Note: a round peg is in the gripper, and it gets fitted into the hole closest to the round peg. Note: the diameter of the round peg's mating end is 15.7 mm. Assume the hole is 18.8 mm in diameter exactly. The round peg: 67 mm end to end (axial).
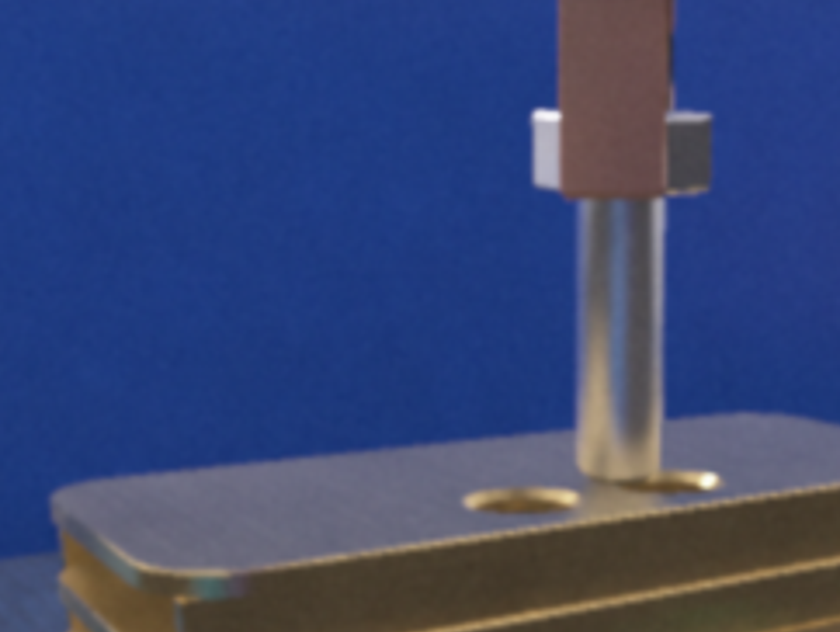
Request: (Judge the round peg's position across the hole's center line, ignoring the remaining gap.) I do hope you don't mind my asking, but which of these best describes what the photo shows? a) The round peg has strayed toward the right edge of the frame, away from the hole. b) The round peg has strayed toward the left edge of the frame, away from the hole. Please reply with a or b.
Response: b

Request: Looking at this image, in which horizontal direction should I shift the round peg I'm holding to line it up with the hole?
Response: To the right.

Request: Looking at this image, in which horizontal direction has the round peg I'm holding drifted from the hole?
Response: To the left.

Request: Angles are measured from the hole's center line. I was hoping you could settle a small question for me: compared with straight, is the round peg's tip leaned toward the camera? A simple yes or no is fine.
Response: No

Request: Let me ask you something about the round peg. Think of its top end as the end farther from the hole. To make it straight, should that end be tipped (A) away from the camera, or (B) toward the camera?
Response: A
